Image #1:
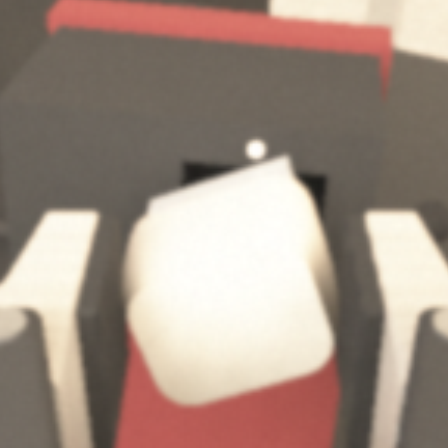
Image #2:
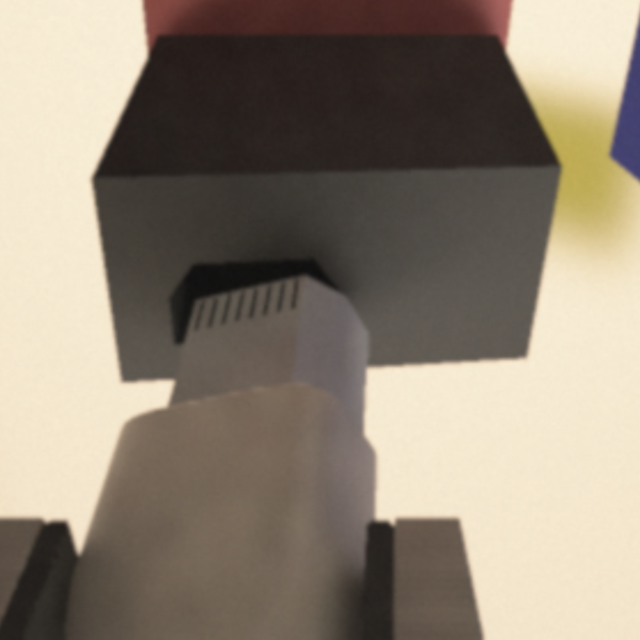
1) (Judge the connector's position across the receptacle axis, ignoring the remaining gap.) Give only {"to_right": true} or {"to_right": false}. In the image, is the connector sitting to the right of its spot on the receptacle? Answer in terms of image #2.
{"to_right": true}
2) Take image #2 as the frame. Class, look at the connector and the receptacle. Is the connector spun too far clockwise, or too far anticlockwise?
anticlockwise
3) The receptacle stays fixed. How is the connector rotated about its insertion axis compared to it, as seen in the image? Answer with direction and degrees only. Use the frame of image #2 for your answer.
counterclockwise 23 degrees
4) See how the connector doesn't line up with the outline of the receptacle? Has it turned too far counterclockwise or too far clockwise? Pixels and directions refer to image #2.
counterclockwise
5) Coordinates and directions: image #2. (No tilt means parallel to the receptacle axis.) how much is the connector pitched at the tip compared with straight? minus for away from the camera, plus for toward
+8°
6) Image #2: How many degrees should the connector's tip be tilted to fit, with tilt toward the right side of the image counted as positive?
-5°
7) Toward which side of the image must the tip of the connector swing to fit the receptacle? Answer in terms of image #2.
Left
